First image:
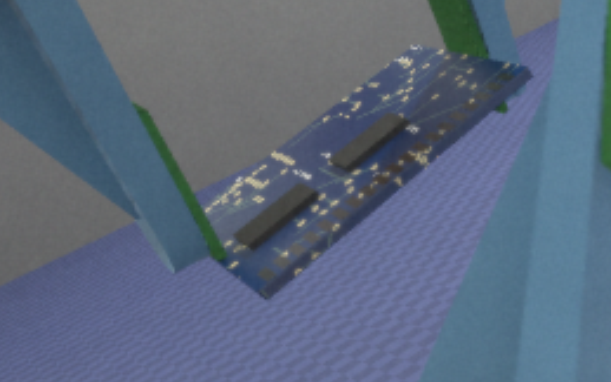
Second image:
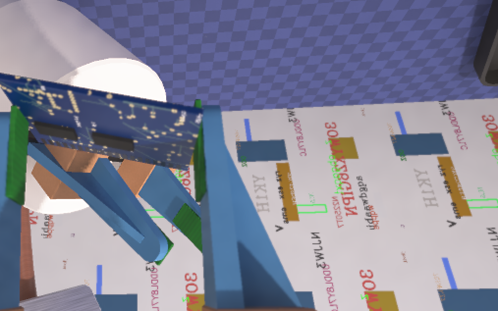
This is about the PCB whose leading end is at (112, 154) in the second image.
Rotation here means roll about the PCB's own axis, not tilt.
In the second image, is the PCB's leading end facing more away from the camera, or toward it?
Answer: Away

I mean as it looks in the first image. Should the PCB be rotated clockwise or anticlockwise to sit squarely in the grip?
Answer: Clockwise

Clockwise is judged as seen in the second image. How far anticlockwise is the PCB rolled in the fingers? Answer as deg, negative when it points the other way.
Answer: -13

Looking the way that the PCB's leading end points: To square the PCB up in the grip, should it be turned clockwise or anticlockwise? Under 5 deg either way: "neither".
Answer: Anticlockwise
